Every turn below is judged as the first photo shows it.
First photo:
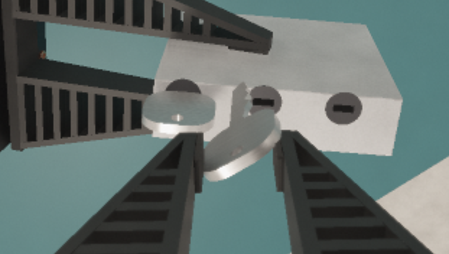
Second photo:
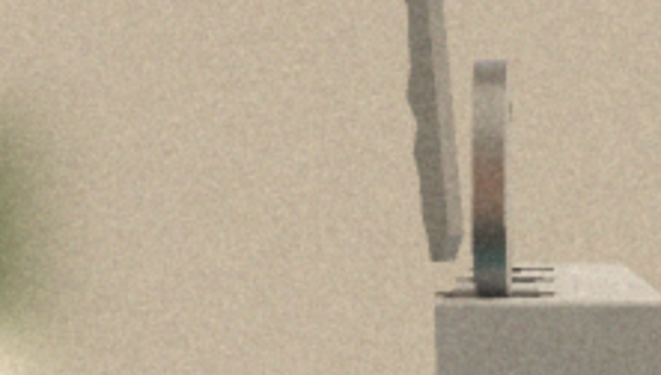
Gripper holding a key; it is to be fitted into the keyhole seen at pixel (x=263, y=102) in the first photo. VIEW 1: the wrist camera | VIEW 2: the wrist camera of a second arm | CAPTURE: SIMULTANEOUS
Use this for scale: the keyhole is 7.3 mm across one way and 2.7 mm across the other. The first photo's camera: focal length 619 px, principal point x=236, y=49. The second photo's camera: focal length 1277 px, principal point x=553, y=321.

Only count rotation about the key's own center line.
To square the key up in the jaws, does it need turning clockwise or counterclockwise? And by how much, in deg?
clockwise, 31 degrees
